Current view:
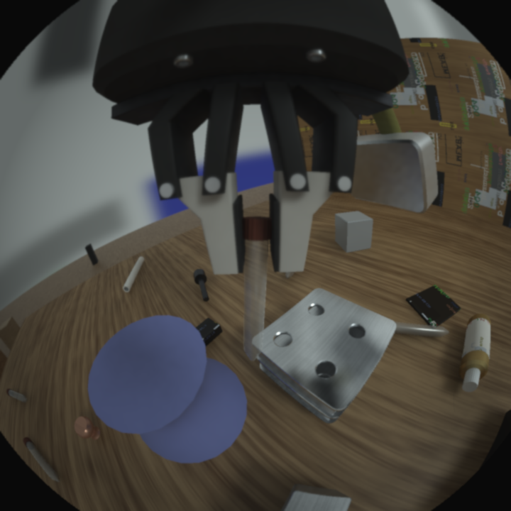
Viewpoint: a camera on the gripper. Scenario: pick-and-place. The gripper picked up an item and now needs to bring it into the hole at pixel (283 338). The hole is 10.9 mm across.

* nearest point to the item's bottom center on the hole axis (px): (282, 332)
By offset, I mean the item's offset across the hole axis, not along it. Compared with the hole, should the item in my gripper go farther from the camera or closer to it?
It should go farther from the camera.
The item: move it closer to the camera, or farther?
Farther
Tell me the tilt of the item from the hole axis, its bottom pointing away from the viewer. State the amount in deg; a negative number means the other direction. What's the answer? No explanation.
-10
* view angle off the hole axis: 37 degrees
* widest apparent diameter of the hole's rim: 18 px
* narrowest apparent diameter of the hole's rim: 14 px
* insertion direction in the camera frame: [0.17, 0.87, 0.46]
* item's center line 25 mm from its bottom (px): (253, 323)
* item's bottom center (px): (252, 359)
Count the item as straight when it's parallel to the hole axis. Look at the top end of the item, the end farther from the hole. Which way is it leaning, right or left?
Right
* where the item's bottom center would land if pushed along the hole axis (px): (254, 364)
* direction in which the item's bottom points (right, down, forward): [-0.03, 0.96, 0.28]
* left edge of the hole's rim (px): (274, 340)
